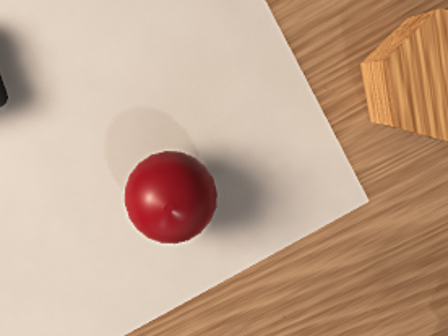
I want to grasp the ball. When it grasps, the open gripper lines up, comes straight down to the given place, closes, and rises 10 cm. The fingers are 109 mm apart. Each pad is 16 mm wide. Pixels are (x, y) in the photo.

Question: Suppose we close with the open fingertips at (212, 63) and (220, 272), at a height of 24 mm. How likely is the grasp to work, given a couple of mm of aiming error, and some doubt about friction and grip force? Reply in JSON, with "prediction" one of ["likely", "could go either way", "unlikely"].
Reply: {"prediction": "unlikely"}
